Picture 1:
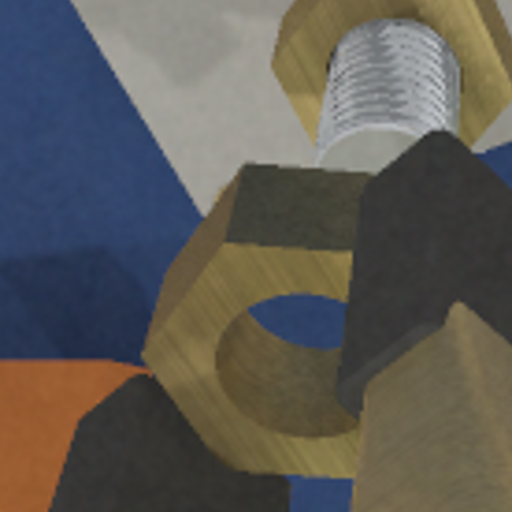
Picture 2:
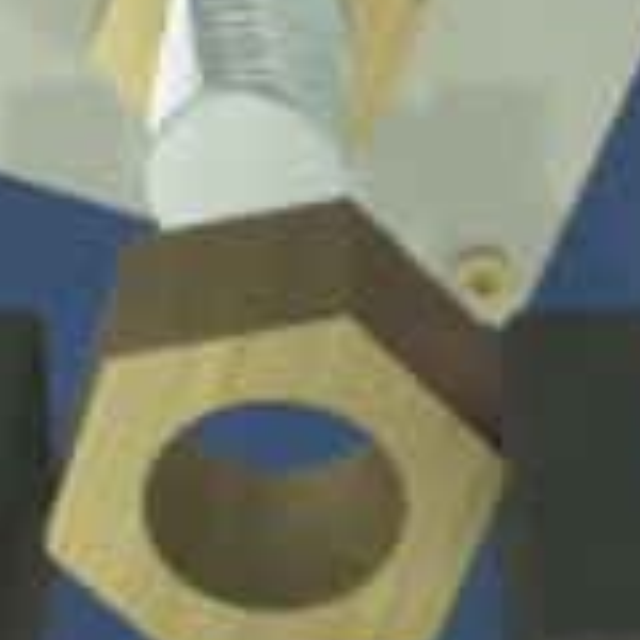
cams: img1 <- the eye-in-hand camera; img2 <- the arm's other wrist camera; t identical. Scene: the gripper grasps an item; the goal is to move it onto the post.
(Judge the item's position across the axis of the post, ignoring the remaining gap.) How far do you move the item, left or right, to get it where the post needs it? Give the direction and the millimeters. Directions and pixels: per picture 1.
5 mm right
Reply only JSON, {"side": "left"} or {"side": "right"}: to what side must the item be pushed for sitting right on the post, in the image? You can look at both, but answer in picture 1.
{"side": "right"}
